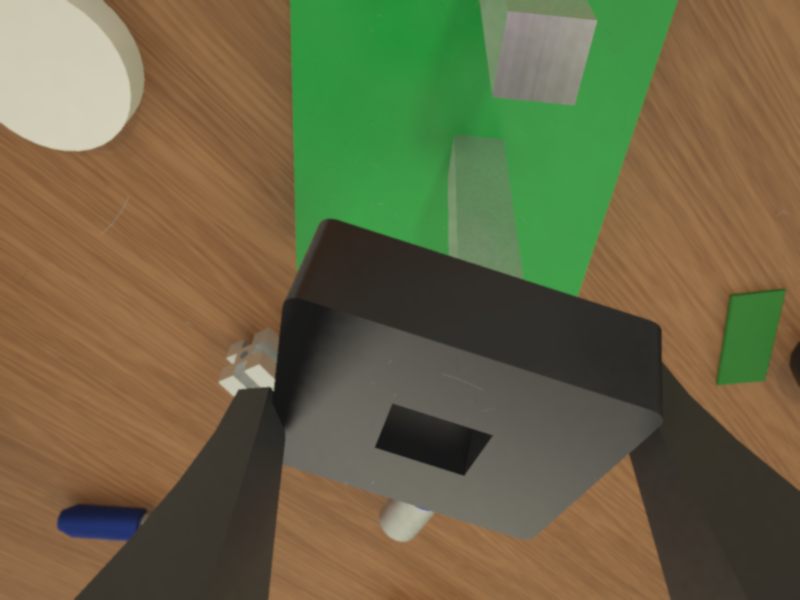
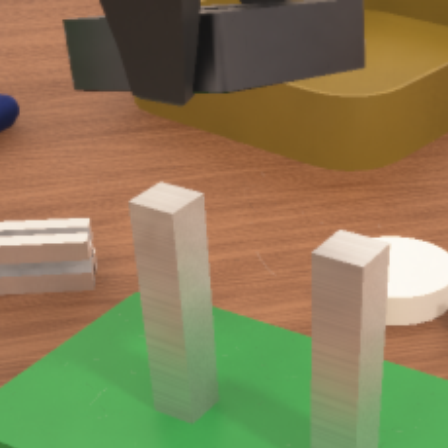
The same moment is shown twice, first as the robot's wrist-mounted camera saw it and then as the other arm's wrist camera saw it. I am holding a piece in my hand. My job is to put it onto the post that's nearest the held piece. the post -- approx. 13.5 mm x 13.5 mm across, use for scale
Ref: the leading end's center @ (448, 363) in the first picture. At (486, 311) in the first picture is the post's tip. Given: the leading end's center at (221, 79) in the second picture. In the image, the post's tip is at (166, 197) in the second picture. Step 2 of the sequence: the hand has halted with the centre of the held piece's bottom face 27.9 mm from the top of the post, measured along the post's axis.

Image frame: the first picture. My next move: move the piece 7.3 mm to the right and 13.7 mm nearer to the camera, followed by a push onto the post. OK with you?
No. That move goes the wrong way. Swing the piece's back end 12 deg to the right and 8 deg nearer to the camera, pivoting on its leading end. Twist it 8 deg anticlockwise, as seen from its back end. Shift the piece 7.3 mm to the right and 13.7 mm further from the camera. Then push it straight on.
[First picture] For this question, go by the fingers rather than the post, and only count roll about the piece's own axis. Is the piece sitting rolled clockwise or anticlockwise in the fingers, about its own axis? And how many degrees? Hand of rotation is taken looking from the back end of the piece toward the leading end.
clockwise, 18 deg
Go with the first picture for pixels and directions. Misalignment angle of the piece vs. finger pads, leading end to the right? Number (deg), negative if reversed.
15
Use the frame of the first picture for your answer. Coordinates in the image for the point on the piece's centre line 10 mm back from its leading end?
(436, 415)
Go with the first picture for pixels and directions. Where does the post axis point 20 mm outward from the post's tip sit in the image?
(491, 382)
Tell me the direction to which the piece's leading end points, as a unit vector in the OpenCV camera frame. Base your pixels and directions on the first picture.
[0.23, -0.75, 0.62]
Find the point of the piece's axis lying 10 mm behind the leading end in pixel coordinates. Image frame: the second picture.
(216, 31)
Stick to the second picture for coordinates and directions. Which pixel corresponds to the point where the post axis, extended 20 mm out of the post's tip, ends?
(158, 116)
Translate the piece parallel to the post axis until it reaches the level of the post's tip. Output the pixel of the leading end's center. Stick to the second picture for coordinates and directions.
(227, 193)
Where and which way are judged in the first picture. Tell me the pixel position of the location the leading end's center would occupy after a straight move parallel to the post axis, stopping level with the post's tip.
(447, 260)
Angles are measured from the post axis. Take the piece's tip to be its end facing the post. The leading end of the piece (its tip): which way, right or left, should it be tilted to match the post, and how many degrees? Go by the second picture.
Left, 2°
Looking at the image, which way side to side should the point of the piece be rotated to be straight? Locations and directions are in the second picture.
Left
